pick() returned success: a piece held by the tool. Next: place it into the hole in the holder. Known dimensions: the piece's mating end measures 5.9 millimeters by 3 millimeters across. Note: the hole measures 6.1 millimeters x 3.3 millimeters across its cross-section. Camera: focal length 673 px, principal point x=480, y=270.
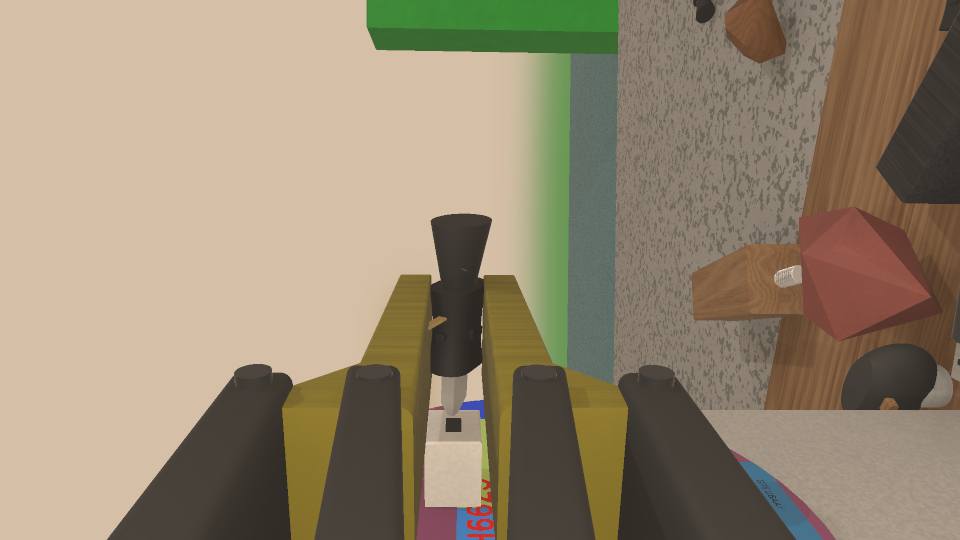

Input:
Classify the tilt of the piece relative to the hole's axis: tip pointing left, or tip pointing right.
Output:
Left

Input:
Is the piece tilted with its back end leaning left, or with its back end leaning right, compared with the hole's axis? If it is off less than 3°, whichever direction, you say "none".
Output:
none

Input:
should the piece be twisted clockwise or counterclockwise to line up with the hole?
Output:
counterclockwise

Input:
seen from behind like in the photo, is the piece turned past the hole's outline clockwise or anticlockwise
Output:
clockwise

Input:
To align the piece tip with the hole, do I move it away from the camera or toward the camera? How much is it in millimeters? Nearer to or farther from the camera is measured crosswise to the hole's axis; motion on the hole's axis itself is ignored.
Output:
Toward, 3.6 mm

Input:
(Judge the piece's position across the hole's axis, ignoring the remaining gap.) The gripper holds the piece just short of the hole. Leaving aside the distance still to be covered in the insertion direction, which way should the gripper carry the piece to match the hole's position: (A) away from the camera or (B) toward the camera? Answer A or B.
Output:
B

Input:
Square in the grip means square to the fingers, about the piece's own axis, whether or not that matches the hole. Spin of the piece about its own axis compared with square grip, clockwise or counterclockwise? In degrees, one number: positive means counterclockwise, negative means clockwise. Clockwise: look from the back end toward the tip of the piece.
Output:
-28.4

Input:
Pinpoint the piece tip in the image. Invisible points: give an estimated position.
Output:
x=453, y=413

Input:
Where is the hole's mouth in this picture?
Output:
x=453, y=424

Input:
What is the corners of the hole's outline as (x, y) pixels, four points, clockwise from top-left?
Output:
x=445, y=418, x=461, y=418, x=461, y=432, x=445, y=432

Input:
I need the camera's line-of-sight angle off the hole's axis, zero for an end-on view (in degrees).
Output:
61.6°
